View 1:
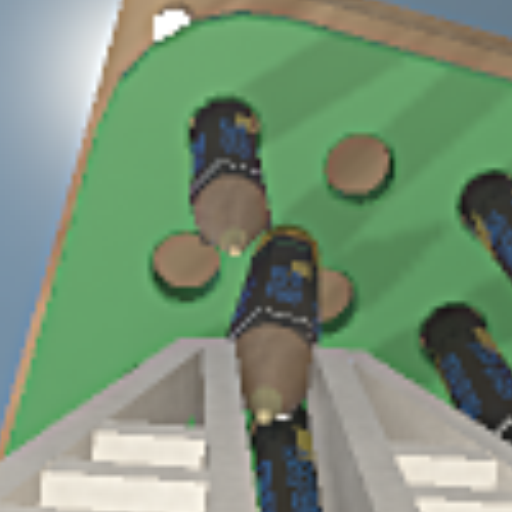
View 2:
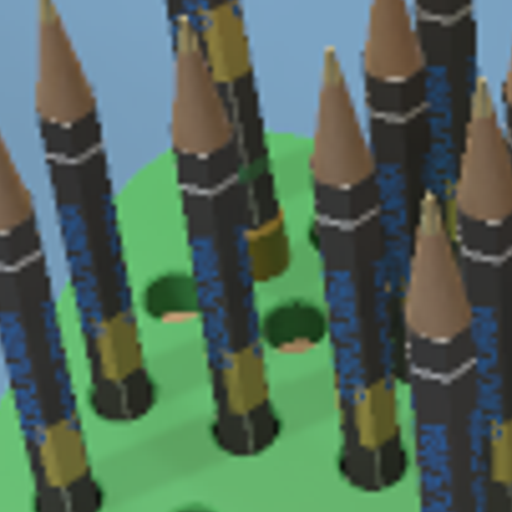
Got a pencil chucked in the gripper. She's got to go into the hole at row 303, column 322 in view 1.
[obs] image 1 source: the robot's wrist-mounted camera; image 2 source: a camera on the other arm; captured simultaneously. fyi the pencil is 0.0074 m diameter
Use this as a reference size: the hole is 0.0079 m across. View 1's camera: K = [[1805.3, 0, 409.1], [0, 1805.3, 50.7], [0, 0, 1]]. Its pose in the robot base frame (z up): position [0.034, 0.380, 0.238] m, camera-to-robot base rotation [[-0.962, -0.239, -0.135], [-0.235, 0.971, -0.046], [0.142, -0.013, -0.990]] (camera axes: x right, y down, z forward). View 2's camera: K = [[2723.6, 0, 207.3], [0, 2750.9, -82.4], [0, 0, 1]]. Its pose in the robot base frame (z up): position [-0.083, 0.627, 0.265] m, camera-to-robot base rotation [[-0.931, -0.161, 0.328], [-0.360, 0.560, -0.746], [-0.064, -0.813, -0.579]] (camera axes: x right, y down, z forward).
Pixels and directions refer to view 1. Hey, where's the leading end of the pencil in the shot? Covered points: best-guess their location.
[287, 256]
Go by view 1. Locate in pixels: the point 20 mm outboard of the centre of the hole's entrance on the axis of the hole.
[334, 348]
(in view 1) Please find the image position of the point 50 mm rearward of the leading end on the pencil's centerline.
[277, 319]
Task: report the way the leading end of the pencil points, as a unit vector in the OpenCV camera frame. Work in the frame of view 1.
[-0.05, 0.00, 1.00]
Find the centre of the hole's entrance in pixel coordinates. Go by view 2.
[294, 325]
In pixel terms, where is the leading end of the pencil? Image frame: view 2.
[262, 266]
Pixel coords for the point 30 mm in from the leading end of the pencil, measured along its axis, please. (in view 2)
[226, 77]
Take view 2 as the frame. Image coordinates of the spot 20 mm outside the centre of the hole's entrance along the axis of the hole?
[279, 214]
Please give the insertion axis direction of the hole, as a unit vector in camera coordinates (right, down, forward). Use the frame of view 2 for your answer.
[0.11, 0.75, 0.66]
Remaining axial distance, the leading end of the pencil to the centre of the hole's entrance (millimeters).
3 mm
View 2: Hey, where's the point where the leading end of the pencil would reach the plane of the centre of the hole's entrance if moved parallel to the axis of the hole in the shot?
[265, 284]
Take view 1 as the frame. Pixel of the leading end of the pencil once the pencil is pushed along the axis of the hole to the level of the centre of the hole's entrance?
[285, 249]
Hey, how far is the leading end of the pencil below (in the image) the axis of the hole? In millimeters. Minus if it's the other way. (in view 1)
-6
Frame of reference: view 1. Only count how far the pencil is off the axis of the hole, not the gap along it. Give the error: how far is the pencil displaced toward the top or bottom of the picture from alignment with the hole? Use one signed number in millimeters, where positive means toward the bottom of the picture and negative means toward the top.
-6 mm
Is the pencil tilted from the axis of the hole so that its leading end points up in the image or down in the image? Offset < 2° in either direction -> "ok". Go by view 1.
Down
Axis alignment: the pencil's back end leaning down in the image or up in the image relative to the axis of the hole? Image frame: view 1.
Up
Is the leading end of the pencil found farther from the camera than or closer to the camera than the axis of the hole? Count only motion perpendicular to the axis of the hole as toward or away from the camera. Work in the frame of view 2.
Farther
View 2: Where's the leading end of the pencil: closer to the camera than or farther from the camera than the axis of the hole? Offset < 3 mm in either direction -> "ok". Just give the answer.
Farther
